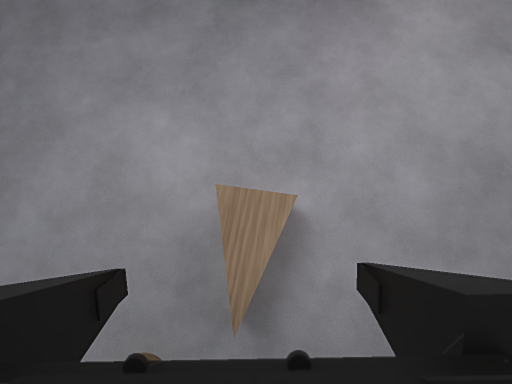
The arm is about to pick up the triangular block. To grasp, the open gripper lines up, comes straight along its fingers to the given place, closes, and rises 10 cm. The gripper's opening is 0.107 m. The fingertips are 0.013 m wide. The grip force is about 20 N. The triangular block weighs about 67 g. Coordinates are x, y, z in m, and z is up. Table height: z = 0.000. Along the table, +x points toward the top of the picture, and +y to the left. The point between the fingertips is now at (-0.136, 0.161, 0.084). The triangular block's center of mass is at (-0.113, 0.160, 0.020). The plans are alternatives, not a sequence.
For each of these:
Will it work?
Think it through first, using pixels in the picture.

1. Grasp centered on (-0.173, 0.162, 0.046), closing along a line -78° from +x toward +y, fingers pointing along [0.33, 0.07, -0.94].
Open fingertips: (153, 355) and (331, 316)
Their height above the table: 0.046 m
Way in: clear.
Between the pads: nothing. They close 0.006 m short of it.
Answer: No

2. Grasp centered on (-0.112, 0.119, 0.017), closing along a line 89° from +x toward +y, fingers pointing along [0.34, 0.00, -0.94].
Open fingertips: (234, 233) and (373, 235)
Their height above the table: 0.017 m
Way in: a finger hits the triangular block at (228, 253).
Answer: No
